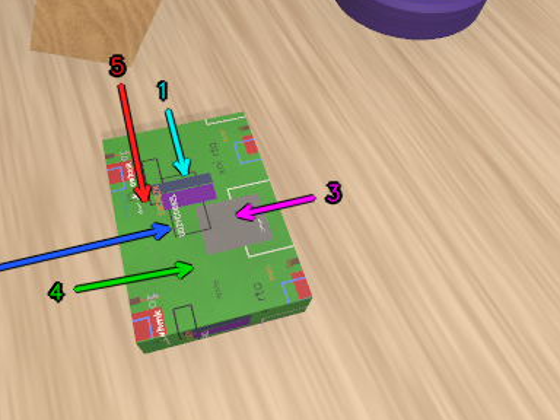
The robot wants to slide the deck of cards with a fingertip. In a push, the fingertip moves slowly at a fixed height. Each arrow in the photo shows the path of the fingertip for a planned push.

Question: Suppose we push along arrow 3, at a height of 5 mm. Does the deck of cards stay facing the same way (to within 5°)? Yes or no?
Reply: Yes
